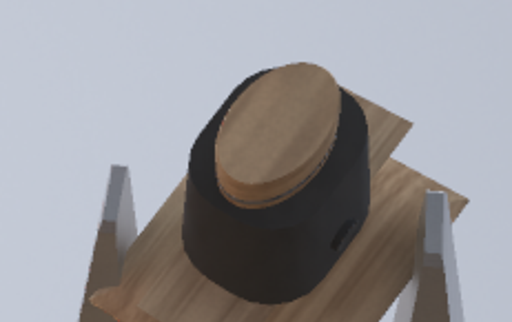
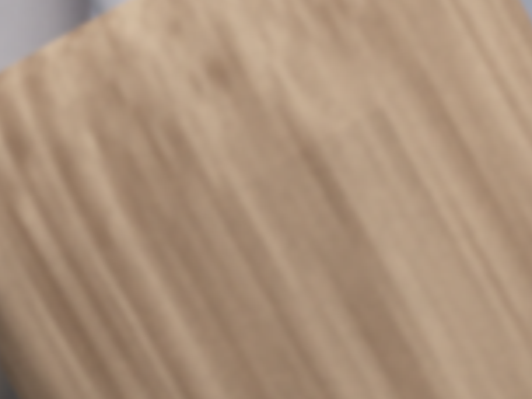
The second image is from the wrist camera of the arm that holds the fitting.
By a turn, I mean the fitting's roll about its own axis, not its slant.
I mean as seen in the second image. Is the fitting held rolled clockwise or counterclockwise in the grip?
Counterclockwise

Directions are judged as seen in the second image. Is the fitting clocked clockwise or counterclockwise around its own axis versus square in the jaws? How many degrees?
28 degrees counterclockwise
